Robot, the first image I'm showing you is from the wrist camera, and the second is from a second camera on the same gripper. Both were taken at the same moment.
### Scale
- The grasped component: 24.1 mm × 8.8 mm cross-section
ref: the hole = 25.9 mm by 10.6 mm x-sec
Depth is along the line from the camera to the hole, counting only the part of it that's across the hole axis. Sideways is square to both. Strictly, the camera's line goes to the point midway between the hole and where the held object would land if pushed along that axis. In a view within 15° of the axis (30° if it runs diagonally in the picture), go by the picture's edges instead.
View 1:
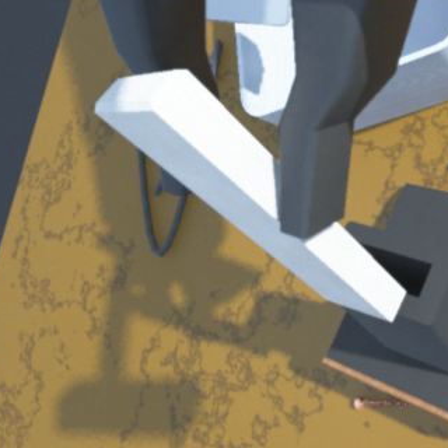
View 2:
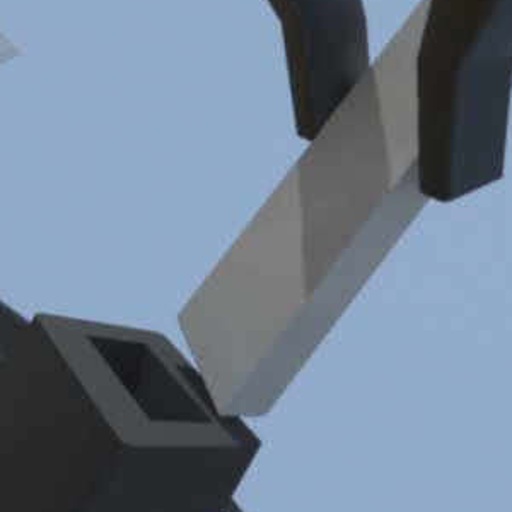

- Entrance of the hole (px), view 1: (385, 268)
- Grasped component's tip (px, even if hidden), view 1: (366, 298)
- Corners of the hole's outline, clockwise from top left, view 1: (356, 241), (432, 263), (419, 298), (341, 272)
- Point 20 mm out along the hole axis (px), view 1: (362, 237)
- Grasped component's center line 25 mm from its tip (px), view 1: (316, 253)
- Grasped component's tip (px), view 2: (214, 370)
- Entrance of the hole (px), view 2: (147, 377)
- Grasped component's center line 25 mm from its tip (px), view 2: (303, 253)
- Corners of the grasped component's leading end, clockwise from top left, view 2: (179, 327), (211, 332), (252, 416), (219, 415)
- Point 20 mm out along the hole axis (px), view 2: (218, 263)
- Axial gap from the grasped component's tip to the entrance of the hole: 2.6 mm
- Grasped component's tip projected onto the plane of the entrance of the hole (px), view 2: (206, 384)
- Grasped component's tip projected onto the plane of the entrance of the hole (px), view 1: (369, 301)
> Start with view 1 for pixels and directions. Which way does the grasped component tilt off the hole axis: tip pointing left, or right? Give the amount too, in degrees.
10° right
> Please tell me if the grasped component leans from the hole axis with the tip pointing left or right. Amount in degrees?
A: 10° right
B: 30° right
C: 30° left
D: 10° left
A
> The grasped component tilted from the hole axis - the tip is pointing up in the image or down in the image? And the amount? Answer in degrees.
7° down
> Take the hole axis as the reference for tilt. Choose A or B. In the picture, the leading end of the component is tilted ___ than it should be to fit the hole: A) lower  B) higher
A
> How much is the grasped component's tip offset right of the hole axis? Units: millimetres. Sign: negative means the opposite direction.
-5.0
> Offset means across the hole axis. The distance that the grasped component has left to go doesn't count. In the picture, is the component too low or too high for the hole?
It's too low in the picture.
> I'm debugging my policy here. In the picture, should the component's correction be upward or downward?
Upward
